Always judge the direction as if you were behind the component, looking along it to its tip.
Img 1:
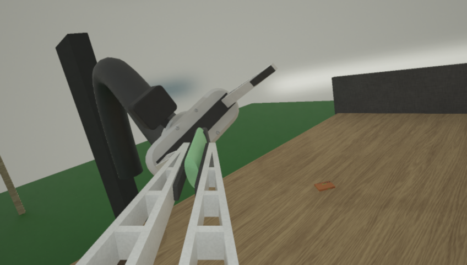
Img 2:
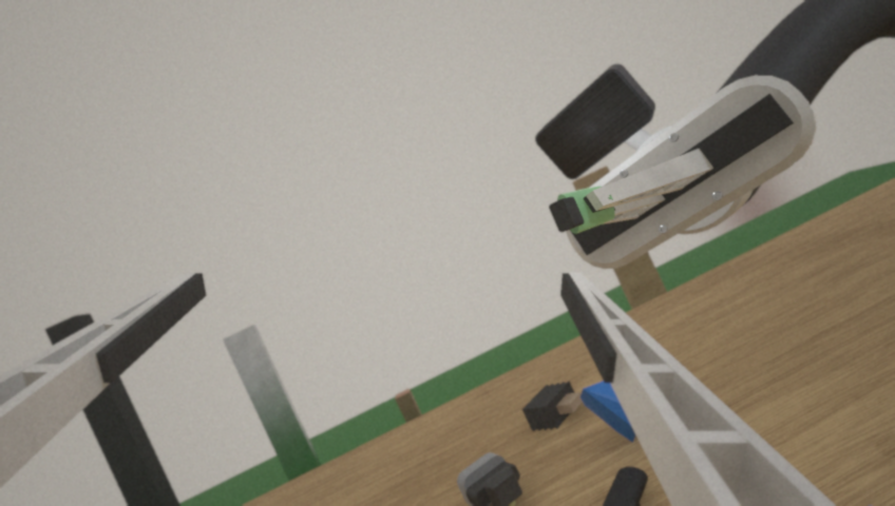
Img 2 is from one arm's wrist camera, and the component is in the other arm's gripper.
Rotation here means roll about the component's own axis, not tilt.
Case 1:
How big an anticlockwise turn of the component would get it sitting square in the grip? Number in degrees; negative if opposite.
-11
